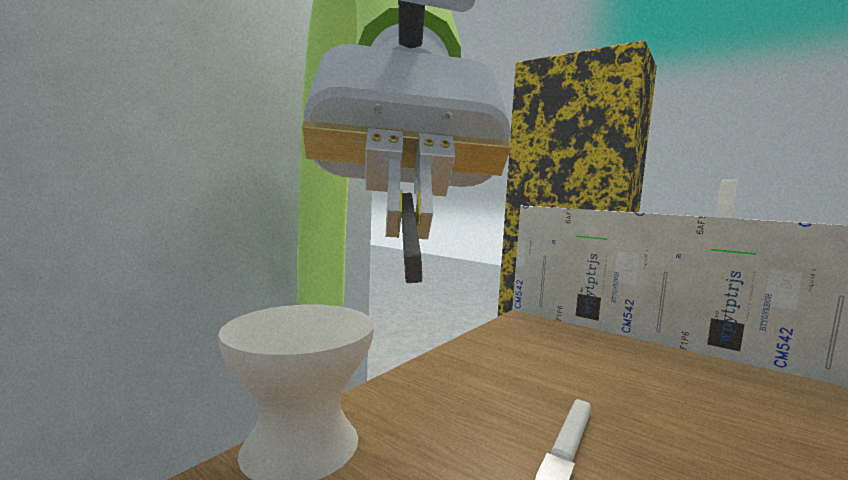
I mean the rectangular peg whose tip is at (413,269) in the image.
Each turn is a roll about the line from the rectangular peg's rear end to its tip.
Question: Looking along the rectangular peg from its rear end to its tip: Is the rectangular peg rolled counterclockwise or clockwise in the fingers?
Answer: clockwise
